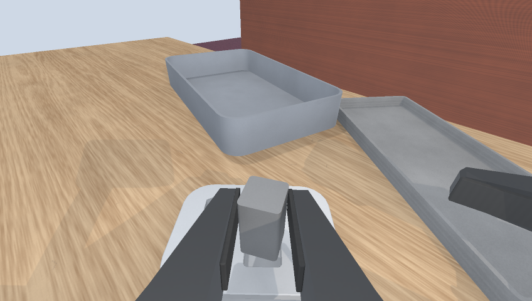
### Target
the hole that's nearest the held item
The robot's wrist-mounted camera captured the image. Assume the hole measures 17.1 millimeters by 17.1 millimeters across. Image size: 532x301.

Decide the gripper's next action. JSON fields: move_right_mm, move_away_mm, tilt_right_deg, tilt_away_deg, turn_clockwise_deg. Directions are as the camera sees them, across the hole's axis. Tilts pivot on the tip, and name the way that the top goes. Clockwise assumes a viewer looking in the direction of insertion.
{"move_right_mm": 0.0, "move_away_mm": 0.0, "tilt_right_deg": 0, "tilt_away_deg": 1, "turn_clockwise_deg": -15}
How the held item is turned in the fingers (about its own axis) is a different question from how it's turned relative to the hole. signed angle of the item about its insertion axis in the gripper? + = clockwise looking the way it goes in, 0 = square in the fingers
+15°
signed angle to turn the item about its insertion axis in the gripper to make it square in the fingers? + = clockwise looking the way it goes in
-15°
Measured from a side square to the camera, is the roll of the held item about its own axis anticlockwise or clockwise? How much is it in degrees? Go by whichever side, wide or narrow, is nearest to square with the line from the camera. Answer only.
16 degrees clockwise
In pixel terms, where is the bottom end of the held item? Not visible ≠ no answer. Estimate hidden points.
(263, 240)
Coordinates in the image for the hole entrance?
(262, 249)
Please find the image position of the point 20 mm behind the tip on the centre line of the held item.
(263, 211)
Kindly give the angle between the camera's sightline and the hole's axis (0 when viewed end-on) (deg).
34
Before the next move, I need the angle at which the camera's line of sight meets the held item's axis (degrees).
34
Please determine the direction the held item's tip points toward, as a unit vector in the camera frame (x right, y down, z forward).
[-0.02, 0.81, 0.58]
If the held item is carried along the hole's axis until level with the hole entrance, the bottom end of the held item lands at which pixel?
(262, 249)
